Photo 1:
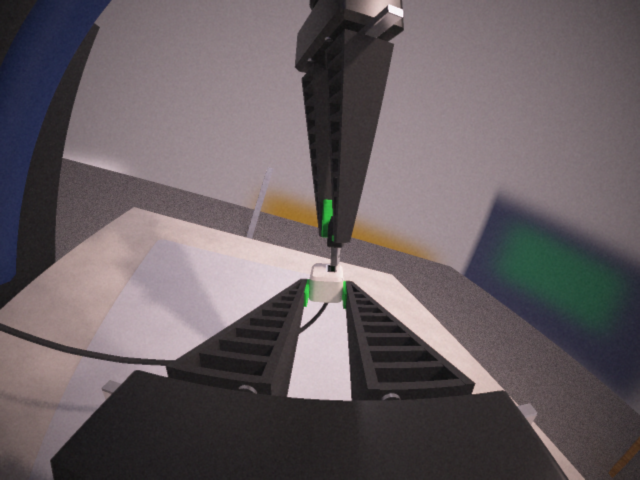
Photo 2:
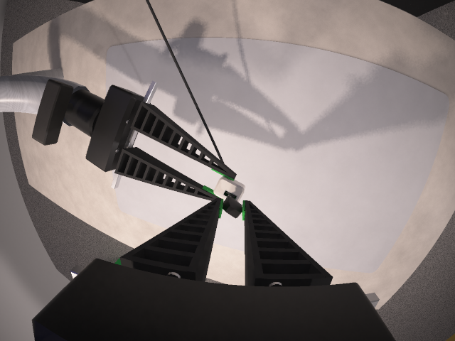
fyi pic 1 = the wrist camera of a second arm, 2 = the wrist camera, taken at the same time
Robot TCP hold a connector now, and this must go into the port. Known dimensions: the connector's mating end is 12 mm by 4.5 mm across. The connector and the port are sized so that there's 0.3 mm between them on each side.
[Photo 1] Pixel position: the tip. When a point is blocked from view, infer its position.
[334, 264]
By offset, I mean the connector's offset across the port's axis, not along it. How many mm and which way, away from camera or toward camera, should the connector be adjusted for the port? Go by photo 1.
3.9 mm toward the camera.
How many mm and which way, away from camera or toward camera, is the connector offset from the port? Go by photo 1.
3.9 mm away from the camera.
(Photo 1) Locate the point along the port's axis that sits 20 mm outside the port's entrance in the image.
[332, 238]
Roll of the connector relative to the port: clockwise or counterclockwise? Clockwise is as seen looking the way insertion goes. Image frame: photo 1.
clockwise
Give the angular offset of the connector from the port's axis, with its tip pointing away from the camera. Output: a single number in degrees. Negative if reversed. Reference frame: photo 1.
-11
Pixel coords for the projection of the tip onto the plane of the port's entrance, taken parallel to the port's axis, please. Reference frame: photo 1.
[334, 266]
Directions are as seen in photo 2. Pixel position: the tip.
[232, 199]
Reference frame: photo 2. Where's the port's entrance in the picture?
[230, 195]
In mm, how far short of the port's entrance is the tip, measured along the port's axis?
1.3 mm
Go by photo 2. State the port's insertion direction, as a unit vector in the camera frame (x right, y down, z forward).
[0.17, -0.12, 0.98]
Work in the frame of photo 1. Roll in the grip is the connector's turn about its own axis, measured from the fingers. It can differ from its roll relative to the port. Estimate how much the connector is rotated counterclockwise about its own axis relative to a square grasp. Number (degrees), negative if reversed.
-32
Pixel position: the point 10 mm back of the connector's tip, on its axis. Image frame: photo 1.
[335, 249]
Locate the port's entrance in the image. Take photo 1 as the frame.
[331, 268]
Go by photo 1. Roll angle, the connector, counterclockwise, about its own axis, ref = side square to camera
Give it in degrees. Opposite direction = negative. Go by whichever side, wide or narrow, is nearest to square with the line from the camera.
-8
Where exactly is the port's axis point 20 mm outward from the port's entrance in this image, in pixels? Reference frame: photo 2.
[226, 200]
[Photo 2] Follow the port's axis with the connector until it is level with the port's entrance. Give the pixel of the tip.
[232, 199]
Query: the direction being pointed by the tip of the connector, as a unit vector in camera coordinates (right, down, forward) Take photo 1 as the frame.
[-0.05, 1.00, 0.08]
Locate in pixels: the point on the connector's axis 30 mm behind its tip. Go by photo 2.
[232, 211]
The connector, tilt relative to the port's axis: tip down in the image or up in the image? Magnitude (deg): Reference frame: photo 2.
up, 5°
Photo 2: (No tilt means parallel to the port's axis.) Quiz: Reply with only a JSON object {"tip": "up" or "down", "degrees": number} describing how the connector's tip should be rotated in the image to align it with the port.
{"tip": "down", "degrees": 5}
